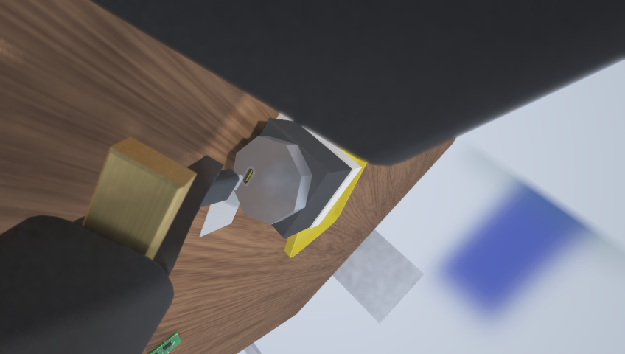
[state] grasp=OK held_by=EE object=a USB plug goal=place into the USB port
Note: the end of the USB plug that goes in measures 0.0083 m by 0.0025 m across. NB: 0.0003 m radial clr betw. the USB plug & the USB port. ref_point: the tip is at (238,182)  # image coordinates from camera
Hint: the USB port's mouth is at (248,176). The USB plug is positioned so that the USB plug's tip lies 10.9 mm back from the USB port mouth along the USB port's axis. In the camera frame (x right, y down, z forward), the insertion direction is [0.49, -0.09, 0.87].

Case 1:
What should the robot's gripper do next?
Swing the USB plug's tail end 2.7 degrees toward the top of the picture and 5.4 degrees further from the camera, pivoting on its tip. Shift the USB plug 2.3 mm toward the top of the picture and 3.4 mm further from the camera. Then slide it straight in.
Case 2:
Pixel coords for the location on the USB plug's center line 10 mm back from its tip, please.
(223,185)
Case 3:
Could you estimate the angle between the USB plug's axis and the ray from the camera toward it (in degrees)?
38.4
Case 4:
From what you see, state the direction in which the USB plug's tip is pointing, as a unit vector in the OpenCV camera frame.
[0.40, -0.12, 0.91]
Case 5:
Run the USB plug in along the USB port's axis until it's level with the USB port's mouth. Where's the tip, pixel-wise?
(253,179)
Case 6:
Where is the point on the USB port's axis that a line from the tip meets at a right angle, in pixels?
(232,178)
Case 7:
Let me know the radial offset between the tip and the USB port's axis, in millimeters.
4.2
